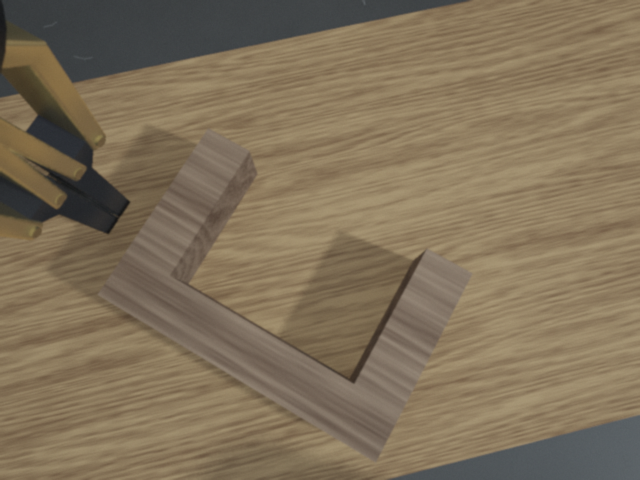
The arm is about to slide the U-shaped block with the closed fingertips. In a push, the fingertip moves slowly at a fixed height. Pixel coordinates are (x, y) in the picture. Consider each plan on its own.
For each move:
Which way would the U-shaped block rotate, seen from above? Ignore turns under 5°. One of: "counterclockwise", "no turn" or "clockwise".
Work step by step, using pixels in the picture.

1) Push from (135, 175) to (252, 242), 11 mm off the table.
Center of mass: (276, 309)
Looking along the push, its line passes 23 mm left of the center of mass.
Pushing on the left turns it clockwise.
Answer: clockwise

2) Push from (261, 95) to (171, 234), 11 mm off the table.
Center of mass: (276, 309)
Looking along the push, its line passes 65 mm right of the center of mass.
Pushing on the right turns it counterclockwise.
Answer: counterclockwise

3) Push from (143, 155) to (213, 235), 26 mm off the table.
Center of mass: (276, 309)
Looking along the push, its line passes 1 mm left of the center of mass.
That leaves almost no lever to turn it.
Answer: no turn
